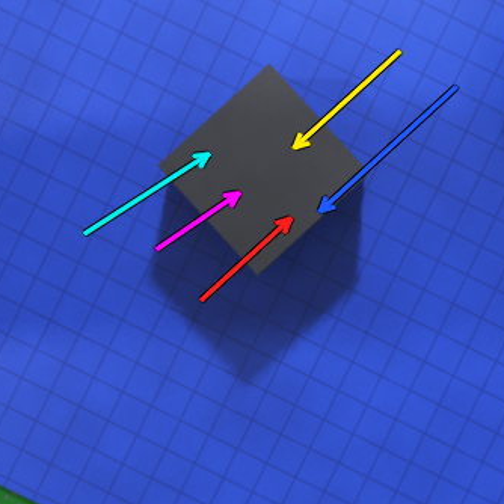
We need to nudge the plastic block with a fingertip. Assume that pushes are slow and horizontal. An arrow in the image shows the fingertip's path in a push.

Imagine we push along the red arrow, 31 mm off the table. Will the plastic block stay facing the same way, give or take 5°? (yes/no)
no
